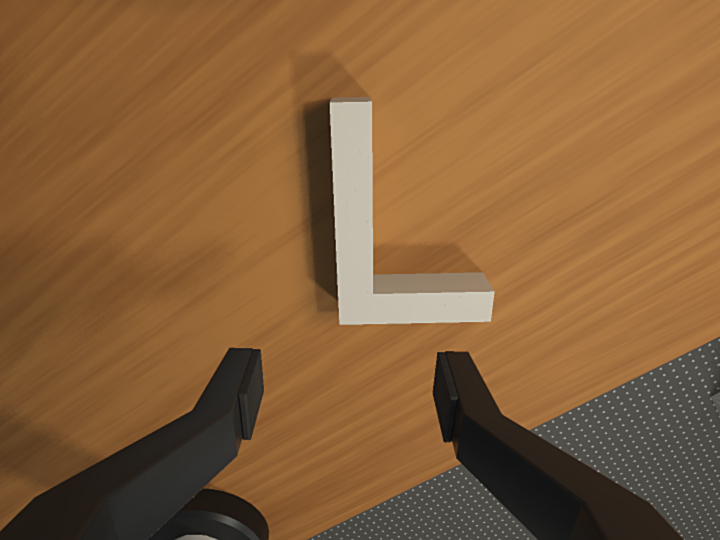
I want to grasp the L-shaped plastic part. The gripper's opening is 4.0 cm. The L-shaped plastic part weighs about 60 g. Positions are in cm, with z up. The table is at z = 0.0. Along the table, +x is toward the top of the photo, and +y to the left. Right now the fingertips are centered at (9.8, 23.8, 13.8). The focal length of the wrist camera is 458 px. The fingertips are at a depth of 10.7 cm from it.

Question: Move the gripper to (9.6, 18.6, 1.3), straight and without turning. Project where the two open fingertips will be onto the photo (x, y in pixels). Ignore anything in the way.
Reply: (419, 209) and (501, 211)

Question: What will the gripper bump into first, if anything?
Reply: Nothing
